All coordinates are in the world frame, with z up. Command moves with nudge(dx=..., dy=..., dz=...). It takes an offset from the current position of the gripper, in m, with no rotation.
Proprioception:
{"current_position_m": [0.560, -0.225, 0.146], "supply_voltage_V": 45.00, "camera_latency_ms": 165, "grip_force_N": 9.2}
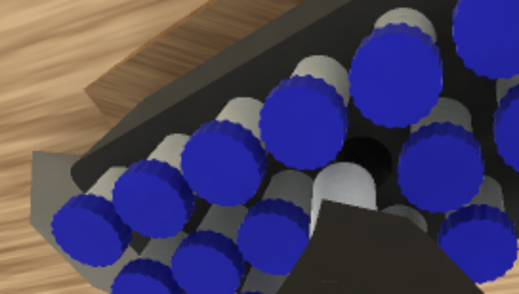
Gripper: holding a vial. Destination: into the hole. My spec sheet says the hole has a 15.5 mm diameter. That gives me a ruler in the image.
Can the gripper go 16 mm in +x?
nudge(dx=0.016, dy=0.000, dz=0.000)
